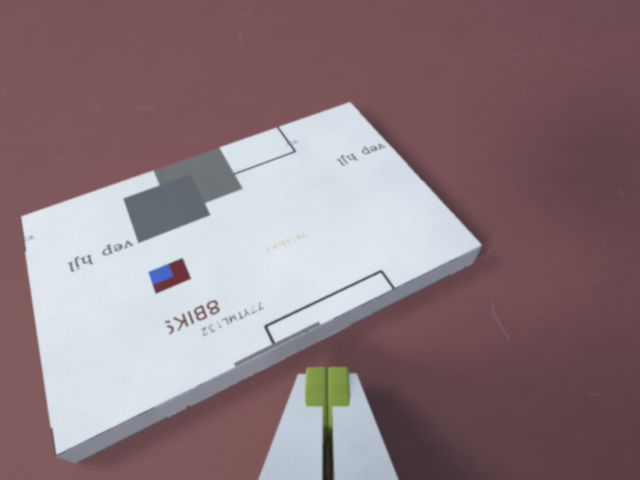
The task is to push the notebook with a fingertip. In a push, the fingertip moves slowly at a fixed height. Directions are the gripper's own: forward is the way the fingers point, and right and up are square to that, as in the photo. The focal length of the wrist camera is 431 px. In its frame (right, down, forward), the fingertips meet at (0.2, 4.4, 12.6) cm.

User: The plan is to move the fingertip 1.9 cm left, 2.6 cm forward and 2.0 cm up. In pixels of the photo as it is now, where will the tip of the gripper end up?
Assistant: (270, 292)

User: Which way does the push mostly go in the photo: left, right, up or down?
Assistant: up

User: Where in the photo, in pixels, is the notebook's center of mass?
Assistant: (245, 240)

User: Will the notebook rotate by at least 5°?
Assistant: No.
